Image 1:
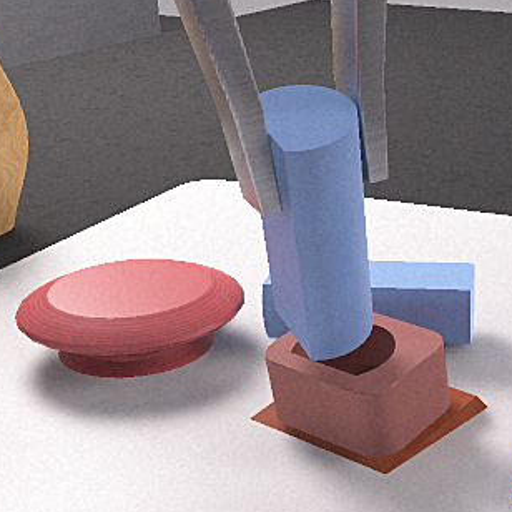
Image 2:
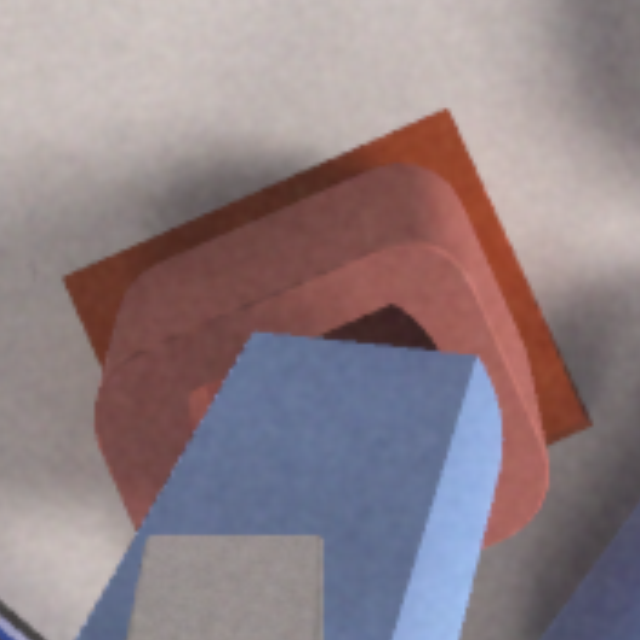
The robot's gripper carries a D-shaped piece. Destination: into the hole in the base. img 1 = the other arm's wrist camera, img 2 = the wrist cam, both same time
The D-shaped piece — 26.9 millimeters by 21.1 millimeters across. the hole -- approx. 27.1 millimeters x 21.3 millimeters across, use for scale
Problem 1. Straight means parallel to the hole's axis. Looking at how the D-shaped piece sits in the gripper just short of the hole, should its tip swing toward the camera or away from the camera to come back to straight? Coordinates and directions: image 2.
Its tip should swing 2° toward the camera.
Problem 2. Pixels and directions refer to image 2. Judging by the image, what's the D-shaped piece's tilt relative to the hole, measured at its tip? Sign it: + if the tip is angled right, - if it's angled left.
13°
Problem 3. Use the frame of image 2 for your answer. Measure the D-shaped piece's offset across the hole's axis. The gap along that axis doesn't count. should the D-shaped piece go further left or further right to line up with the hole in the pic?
further left
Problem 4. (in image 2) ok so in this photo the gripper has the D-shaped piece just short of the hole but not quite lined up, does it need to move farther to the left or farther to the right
farther to the left
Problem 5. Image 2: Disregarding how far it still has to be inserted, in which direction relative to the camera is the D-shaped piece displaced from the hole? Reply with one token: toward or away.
toward
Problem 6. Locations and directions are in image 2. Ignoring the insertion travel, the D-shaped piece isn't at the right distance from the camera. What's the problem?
It's too close to the camera.
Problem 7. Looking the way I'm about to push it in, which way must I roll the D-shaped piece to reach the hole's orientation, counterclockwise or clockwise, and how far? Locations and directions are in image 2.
Counterclockwise, 24°.
